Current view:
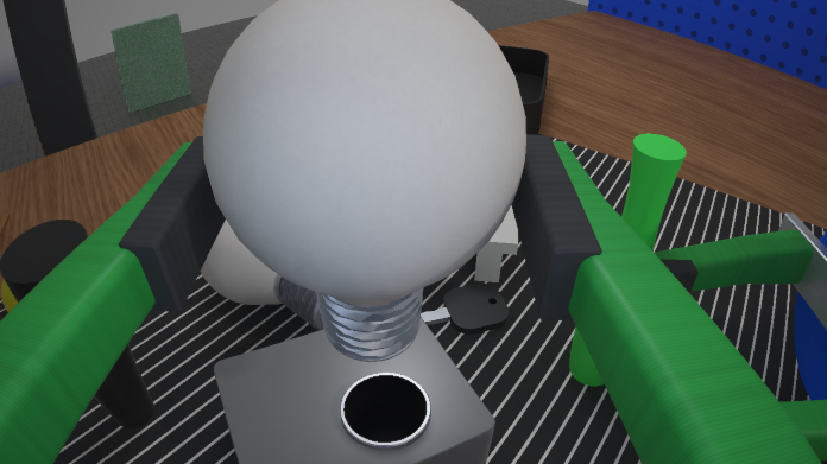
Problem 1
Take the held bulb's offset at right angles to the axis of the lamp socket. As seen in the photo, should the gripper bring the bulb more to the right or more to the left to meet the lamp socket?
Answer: It should bring it more to the right.

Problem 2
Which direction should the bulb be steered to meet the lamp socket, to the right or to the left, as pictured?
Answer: It should be steered to the right.

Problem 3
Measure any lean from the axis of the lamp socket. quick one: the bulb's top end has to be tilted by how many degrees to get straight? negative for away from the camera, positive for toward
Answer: -9°
